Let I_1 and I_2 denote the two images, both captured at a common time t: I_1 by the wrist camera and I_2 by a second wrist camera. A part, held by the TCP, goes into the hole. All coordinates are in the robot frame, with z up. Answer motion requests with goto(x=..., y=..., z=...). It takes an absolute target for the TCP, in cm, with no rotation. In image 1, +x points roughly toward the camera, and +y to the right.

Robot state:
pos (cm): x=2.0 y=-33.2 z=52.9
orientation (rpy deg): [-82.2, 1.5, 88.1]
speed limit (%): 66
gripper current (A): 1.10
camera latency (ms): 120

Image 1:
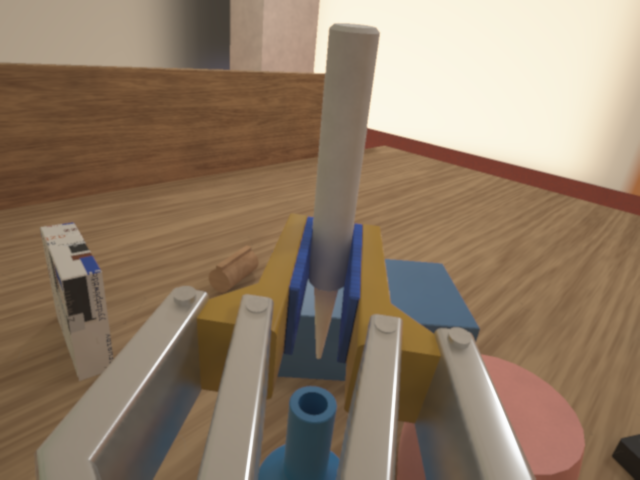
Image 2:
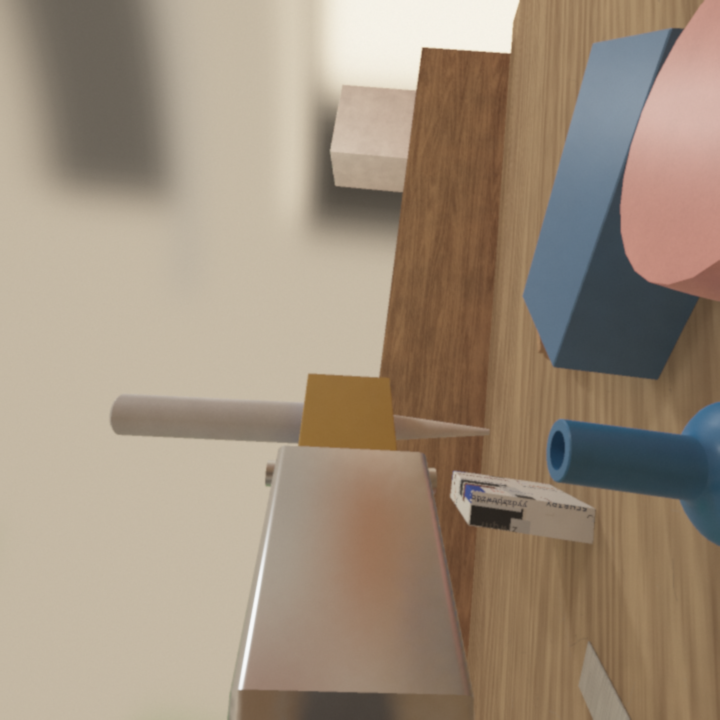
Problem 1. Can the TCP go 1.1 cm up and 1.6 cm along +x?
goto(x=3.6, y=-33.2, z=54.0)
